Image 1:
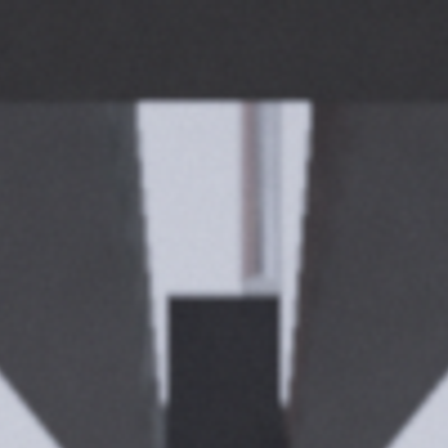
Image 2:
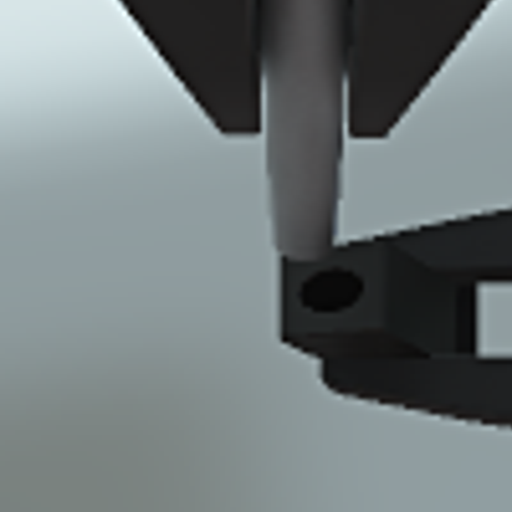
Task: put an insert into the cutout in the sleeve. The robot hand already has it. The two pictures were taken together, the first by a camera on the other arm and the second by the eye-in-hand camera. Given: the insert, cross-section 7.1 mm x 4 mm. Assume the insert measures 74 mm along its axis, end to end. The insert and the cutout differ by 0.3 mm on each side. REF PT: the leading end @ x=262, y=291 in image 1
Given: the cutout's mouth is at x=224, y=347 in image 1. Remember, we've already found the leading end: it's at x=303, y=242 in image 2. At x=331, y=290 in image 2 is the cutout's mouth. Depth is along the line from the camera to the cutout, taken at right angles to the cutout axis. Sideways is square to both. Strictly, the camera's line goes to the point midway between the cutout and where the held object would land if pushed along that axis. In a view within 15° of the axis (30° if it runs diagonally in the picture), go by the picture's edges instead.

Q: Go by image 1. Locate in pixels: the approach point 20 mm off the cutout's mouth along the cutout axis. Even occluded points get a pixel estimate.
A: x=224, y=187
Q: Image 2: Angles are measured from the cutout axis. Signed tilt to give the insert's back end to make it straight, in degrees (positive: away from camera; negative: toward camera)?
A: +23°
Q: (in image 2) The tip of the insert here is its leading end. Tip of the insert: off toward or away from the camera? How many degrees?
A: Away, 23°
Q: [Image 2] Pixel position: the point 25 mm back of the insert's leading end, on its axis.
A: x=303, y=173
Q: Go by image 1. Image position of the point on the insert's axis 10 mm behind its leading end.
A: x=261, y=180
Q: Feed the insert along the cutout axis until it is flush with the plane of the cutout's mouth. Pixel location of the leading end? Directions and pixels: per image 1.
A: x=262, y=348
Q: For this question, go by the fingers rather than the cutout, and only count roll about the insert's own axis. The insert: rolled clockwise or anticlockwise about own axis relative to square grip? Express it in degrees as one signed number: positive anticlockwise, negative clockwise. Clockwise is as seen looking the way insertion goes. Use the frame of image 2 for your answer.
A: -6
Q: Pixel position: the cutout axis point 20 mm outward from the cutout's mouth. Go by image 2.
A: x=249, y=245
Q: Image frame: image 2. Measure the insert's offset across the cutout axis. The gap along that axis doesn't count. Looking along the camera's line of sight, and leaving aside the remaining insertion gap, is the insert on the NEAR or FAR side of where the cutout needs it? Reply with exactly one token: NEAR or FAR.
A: FAR
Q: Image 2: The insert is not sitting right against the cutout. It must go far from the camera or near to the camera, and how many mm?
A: Near to the camera, by 1.9 mm.
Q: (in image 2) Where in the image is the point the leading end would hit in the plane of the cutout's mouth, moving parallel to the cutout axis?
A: x=330, y=258
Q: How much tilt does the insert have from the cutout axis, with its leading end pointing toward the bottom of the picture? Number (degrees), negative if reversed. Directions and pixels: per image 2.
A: 13
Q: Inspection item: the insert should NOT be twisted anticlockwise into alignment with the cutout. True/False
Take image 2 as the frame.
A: False
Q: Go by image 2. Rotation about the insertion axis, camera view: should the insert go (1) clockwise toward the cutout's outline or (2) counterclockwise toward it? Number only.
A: 2
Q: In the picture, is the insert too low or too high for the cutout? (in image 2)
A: It's too high in the picture.
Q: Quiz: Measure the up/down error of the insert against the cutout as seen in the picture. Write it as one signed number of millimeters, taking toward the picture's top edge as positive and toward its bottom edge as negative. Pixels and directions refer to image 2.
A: +3.0 mm
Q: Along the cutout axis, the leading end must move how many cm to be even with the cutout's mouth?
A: 0.69 cm
